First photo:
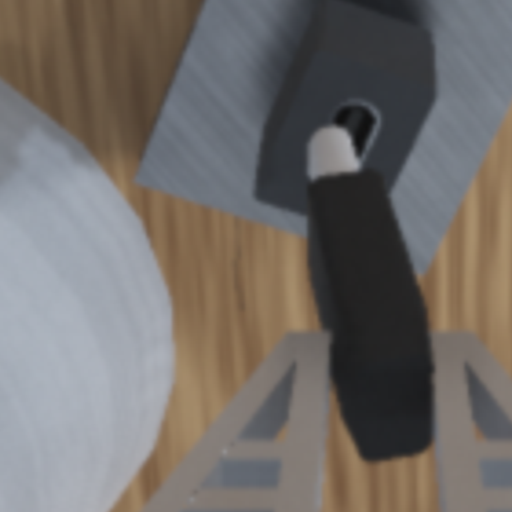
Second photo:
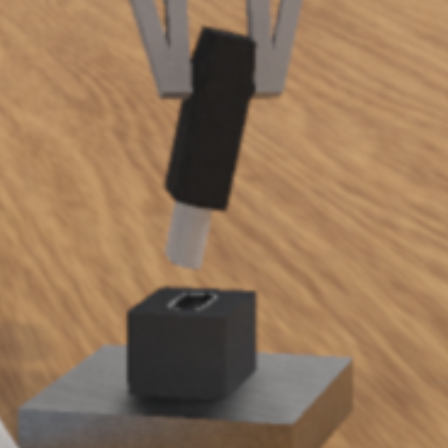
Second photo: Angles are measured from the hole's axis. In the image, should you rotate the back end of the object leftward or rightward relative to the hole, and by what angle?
Leftward, 12.0°

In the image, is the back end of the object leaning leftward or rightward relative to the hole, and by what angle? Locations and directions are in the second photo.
Rightward, 12.0°

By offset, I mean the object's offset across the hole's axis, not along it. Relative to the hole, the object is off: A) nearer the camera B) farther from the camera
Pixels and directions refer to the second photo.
B

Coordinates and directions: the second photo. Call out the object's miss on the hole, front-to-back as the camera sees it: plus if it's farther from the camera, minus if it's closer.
+0.9 mm

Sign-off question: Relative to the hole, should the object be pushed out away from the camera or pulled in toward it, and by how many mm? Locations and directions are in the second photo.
In toward the camera, 0.9 mm

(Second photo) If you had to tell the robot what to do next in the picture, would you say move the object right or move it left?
I'd say move it right.
